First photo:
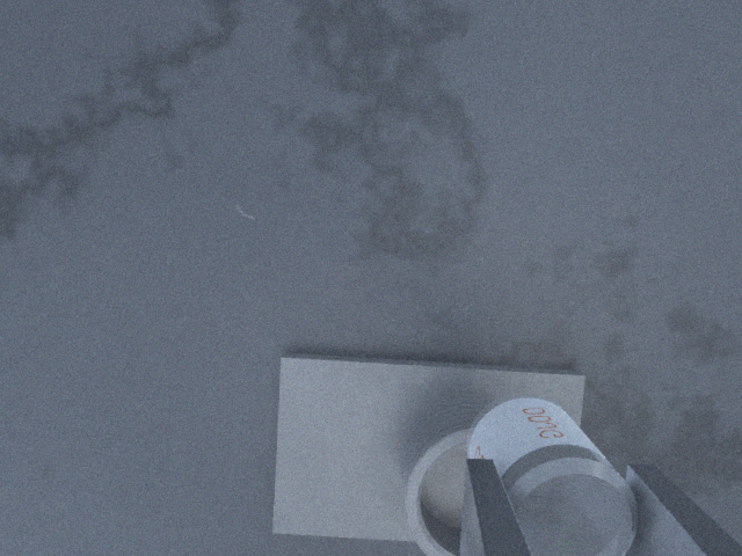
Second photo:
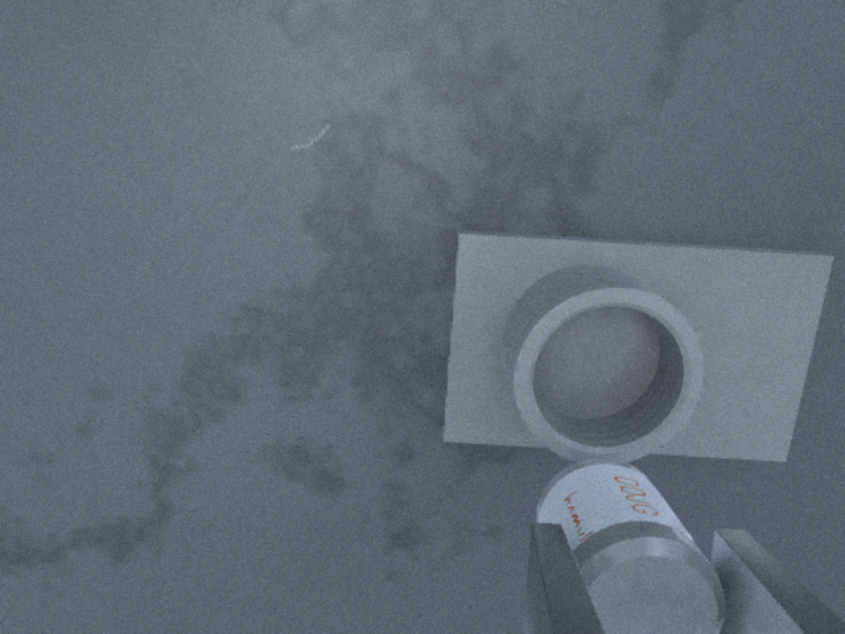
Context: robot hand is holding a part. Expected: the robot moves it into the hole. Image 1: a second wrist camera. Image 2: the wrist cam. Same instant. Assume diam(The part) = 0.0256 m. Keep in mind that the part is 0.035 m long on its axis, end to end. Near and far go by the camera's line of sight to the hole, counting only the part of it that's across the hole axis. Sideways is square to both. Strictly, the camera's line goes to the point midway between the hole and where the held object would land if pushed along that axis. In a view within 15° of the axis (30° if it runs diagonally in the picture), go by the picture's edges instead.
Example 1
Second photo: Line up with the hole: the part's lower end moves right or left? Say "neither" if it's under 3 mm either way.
Right
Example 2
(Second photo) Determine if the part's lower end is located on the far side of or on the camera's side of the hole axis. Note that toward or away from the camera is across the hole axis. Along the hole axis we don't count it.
Far side
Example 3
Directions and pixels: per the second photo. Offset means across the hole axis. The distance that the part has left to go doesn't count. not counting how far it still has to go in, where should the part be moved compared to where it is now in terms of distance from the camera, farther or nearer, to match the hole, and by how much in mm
nearer, 17.6 mm
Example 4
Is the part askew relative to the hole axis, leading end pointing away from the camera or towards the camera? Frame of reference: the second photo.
Away
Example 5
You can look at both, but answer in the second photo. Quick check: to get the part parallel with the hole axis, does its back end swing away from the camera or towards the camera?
Away
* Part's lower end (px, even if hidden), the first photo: [518, 440]
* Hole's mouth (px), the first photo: [483, 503]
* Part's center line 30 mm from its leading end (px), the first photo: [562, 513]
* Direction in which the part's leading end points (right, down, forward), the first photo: [-0.02, -0.18, 0.98]
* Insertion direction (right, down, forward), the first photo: [0.00, -0.09, 1.00]
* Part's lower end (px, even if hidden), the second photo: [596, 511]
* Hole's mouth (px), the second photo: [609, 380]
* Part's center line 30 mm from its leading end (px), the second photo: [638, 598]
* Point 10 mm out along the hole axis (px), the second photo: [622, 398]
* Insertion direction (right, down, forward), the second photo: [0.01, -0.27, 0.96]
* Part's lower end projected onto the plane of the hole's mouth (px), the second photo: [580, 475]
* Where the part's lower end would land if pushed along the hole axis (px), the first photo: [504, 418]
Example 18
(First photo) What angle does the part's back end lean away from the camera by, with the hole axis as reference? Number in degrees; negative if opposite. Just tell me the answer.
5
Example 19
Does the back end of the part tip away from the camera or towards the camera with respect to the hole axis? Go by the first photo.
Away
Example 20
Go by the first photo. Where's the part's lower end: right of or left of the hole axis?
Right
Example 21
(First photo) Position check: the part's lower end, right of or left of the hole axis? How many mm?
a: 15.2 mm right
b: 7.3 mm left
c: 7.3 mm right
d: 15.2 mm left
a
